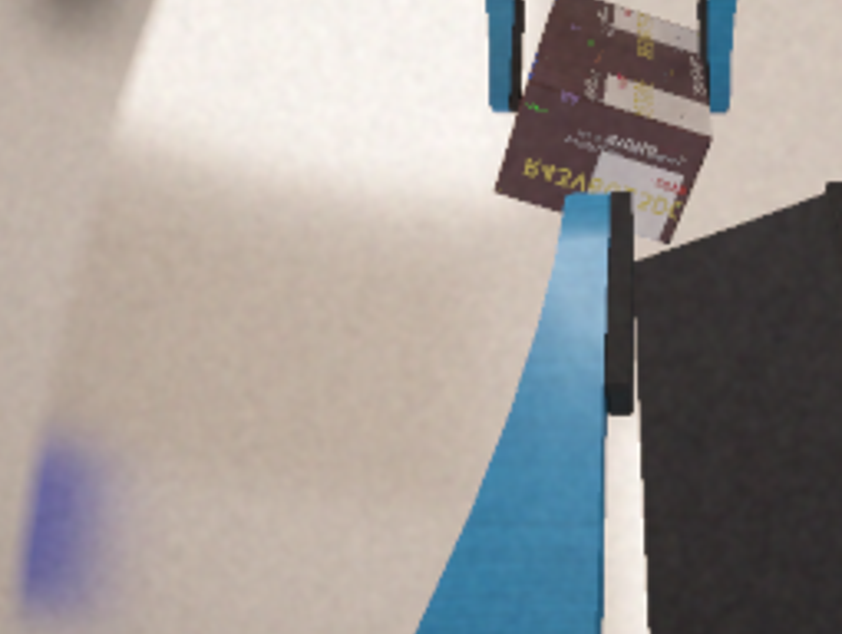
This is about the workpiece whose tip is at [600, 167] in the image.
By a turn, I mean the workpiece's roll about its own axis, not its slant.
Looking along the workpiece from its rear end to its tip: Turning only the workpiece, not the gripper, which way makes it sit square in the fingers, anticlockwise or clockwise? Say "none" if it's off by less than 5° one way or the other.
clockwise
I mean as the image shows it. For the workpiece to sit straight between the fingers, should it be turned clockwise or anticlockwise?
anticlockwise
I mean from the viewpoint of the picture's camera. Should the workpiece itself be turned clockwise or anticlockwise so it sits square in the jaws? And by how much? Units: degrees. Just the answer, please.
19° anticlockwise
